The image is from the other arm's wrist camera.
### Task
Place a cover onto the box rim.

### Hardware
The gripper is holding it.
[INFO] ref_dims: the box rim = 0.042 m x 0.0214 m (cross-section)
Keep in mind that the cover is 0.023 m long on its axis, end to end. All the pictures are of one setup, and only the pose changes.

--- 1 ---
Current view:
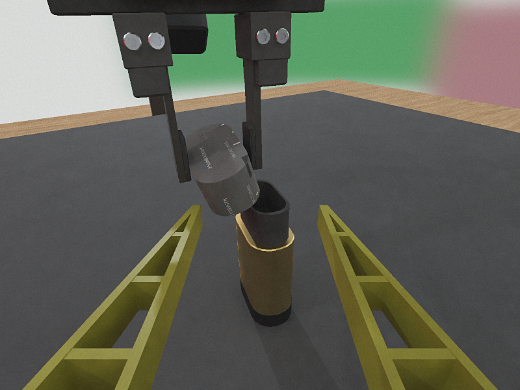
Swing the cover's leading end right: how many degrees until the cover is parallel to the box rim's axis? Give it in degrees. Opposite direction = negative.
-13
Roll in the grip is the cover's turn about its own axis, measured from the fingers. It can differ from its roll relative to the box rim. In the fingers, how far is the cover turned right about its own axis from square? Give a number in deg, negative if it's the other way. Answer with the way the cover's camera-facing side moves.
+2
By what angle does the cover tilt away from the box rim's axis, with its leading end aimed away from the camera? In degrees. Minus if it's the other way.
+16
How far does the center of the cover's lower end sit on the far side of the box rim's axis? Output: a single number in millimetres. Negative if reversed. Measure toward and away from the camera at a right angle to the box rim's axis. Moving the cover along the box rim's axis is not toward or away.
-6
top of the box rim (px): (262, 195)
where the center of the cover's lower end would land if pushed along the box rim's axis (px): (229, 203)

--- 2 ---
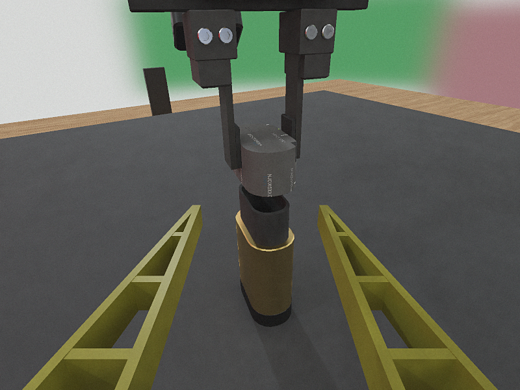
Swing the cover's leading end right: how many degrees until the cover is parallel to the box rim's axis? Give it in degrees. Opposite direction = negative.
0
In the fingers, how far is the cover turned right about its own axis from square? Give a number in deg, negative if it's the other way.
0
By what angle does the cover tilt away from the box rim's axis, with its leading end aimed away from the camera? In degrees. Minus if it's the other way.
0
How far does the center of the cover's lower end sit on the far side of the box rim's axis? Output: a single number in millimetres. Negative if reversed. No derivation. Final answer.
0
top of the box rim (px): (262, 195)
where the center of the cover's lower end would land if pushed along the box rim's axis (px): (262, 195)

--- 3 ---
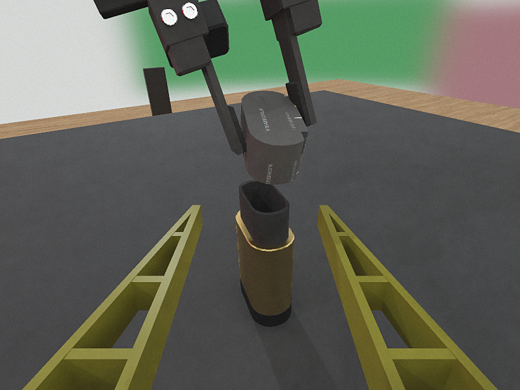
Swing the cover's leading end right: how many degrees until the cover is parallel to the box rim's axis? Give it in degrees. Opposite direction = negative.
+6
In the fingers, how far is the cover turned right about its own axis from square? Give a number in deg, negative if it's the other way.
-15
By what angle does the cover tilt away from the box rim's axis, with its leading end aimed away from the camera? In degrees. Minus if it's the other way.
+16
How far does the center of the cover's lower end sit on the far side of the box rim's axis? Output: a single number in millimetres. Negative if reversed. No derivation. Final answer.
-1
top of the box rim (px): (262, 195)
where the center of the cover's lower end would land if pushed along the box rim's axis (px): (268, 196)

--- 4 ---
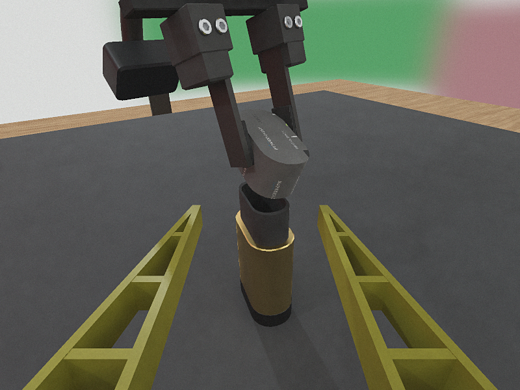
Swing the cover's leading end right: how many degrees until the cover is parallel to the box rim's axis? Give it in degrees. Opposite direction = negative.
+17
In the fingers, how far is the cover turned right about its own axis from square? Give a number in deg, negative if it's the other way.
-19
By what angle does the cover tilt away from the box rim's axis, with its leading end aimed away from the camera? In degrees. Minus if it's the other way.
+14
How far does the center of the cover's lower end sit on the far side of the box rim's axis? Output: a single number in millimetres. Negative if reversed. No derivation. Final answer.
+2
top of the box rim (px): (262, 195)
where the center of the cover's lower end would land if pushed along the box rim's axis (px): (261, 193)

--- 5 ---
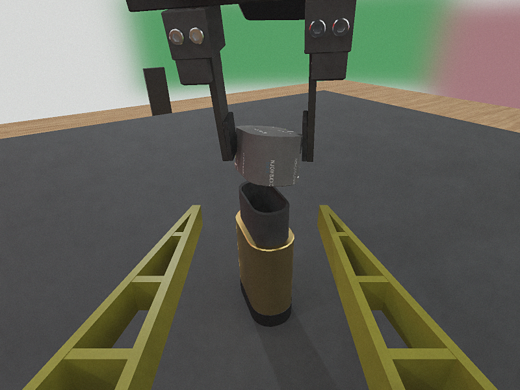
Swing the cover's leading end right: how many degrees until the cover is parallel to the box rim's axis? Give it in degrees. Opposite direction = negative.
+4
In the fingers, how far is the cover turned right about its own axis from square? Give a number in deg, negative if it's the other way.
+27
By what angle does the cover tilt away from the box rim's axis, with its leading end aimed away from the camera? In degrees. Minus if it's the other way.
-11
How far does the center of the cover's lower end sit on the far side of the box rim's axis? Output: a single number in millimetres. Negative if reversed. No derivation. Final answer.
-4
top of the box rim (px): (262, 195)
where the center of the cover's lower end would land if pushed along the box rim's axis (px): (265, 198)

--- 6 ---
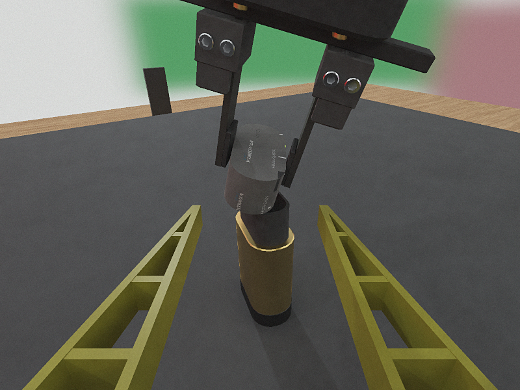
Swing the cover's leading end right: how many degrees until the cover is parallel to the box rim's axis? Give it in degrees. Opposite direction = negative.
+13
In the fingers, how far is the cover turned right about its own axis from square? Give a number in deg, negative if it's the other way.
+9
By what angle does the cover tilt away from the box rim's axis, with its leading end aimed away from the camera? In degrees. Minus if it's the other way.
+15
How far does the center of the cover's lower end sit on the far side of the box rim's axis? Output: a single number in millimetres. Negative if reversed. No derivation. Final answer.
-2
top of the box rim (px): (262, 195)
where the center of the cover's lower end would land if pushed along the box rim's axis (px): (252, 197)

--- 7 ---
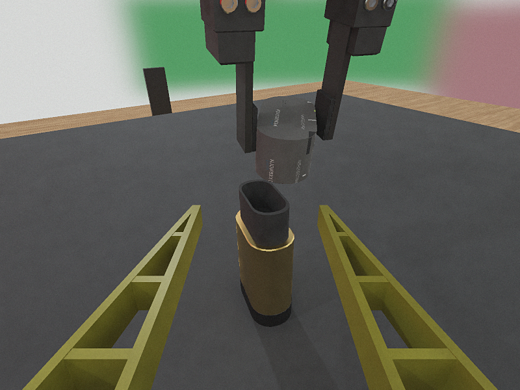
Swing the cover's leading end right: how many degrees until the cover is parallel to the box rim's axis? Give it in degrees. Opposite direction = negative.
+4
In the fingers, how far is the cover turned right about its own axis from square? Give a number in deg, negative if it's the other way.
-26
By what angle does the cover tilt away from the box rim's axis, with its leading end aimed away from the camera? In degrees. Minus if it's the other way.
+10
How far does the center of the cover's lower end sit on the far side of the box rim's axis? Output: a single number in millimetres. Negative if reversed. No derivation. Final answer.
-3
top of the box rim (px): (262, 195)
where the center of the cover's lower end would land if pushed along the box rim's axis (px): (282, 198)
